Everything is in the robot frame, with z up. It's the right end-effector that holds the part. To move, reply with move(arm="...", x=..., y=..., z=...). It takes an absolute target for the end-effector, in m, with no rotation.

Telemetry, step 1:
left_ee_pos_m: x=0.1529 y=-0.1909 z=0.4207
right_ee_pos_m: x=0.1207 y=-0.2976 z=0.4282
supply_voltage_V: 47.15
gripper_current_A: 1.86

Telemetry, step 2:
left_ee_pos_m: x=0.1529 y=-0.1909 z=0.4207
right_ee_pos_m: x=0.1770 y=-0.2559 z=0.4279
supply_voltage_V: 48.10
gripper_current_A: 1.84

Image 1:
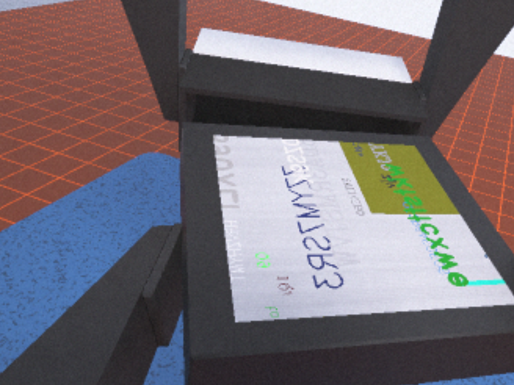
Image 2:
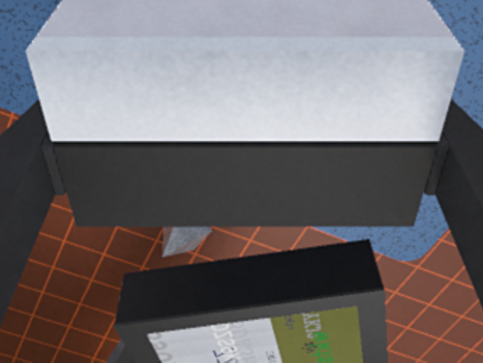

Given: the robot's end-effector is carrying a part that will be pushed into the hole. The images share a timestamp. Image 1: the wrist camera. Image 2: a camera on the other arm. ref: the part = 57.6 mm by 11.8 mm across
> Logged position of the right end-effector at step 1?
x=0.1207 y=-0.2976 z=0.4282

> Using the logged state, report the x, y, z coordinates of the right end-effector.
x=0.1770 y=-0.2559 z=0.4279
